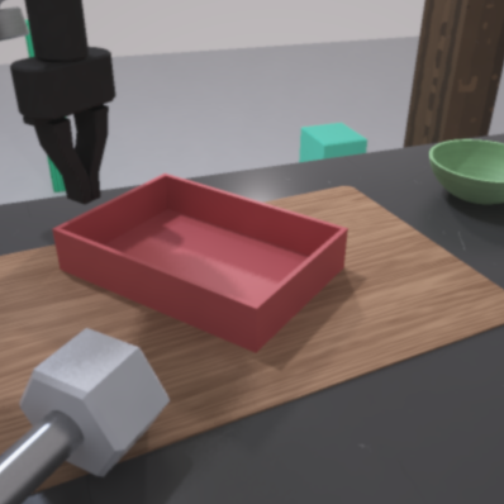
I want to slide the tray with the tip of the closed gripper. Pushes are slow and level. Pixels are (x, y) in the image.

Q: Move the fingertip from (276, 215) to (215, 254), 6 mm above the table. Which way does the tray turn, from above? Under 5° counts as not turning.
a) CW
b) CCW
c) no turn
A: c
